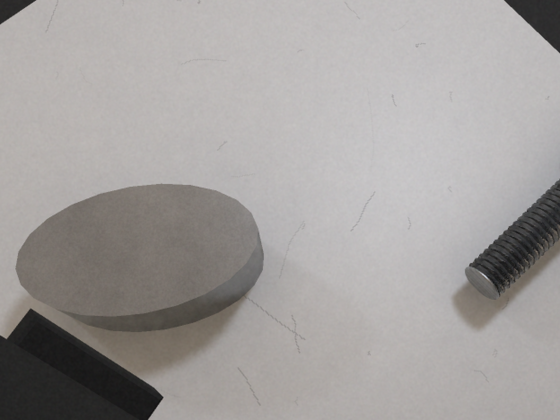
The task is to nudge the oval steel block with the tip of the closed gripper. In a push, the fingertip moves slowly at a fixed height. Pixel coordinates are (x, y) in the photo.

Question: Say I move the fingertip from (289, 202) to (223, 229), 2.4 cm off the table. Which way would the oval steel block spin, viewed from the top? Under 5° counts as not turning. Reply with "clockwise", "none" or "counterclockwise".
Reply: none

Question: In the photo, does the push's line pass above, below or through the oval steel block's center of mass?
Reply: Through it

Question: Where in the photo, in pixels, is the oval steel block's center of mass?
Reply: (149, 261)

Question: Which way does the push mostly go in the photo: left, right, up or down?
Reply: left
